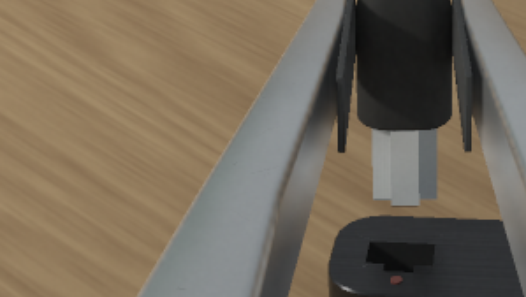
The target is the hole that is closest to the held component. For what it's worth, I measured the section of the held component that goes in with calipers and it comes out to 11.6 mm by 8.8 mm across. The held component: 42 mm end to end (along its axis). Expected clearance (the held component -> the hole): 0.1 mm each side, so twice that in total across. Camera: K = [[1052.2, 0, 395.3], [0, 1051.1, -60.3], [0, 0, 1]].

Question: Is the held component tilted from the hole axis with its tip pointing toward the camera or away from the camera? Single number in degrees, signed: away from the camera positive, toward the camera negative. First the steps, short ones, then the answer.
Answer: If it were straight, the held component would be seen about 60° from end-on
It's seen about 60° from end-on
Its back end leans 60 - 60 = 0°
So: 0
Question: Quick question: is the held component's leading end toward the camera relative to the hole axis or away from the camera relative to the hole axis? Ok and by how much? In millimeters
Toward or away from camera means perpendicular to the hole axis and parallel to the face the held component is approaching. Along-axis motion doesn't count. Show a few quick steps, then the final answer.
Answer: Tip at (405, 191), hole at (400, 253)
Gap along the axis ≈ 6.7 mm
Pushed straight in, it lands at (405, 223)
Its miss has a component of 29.8 px away from the camera
Scale that way ≈ 3.03 px/mm
Offset = 29.8 / 3.03 = 9.8 mm
So: 9.8 mm away
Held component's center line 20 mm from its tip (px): (404, 91)
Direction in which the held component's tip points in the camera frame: [0.01, 0.96, 0.28]
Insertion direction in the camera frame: [0.01, 0.96, 0.28]
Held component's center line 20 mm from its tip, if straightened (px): (404, 91)
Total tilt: 0 deg
